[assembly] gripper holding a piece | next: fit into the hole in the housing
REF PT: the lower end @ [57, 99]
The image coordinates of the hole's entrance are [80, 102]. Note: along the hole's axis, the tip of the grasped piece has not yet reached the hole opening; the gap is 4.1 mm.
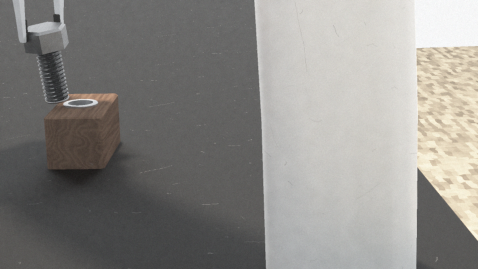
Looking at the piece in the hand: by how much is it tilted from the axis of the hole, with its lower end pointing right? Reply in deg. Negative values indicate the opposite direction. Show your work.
Lower end at [57, 99]
30 mm back along its center line: [48, 55]
If it were straight, that would be at [54, 54]
The difference has a component of 5.3 px left
At about 1.59 px/mm, that's 5.3 / 1.59 = 3.3 mm
Its back end leans asin(3.3 / 30) = 6° that way, so its lower end points right
Answer: 6
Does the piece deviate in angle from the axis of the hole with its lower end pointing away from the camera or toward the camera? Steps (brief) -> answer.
If it were straight, the piece would be seen about 78° from end-on
It's seen about 72° from end-on
Its back end leans 78 - 72 = 6° toward the camera, so its lower end points away from the camera
Answer: away
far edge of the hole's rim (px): [80, 100]
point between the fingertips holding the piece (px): [41, 38]
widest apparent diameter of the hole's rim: 25 px
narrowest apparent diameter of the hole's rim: 5 px
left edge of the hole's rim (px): [67, 103]
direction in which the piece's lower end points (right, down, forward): [0.11, 0.92, 0.37]
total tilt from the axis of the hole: 9°
